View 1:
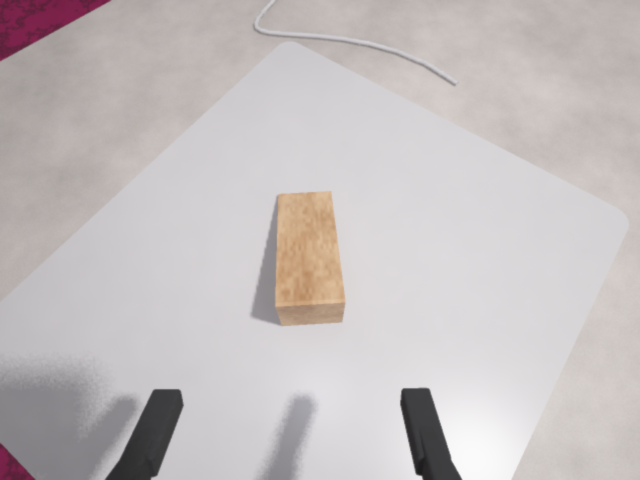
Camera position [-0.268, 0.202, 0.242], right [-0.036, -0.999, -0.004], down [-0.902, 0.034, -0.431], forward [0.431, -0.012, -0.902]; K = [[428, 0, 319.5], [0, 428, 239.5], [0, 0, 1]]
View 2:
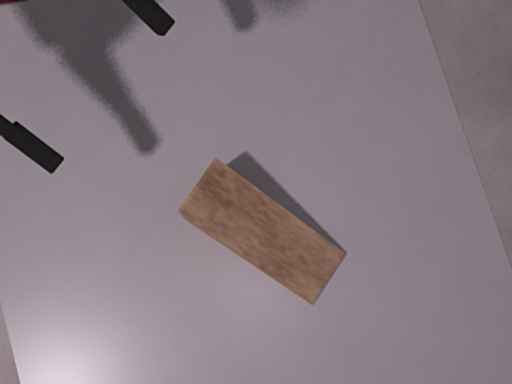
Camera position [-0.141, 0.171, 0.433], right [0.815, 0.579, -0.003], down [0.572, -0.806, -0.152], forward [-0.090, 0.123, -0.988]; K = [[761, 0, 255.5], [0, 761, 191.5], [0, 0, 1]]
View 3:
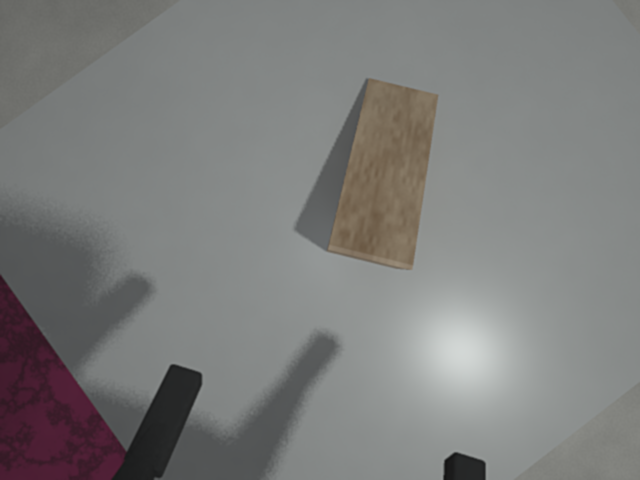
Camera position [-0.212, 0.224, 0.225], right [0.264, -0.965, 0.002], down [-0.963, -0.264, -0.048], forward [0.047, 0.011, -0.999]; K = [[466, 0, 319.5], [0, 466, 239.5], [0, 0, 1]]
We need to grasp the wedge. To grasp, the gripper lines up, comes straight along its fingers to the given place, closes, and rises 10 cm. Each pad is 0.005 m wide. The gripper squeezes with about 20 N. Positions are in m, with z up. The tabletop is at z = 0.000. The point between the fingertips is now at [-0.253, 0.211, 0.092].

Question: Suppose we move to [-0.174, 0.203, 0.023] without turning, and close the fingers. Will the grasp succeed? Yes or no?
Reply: Yes
